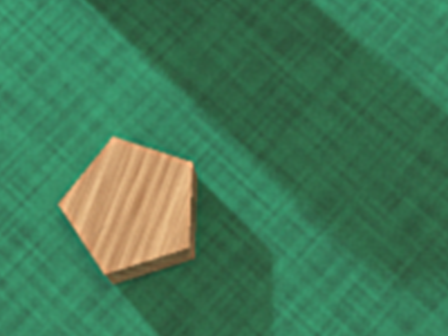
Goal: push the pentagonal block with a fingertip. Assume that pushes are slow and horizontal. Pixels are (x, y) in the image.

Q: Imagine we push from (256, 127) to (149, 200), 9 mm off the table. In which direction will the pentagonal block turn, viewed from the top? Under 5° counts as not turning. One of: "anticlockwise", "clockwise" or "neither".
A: neither

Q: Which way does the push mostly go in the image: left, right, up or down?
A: left
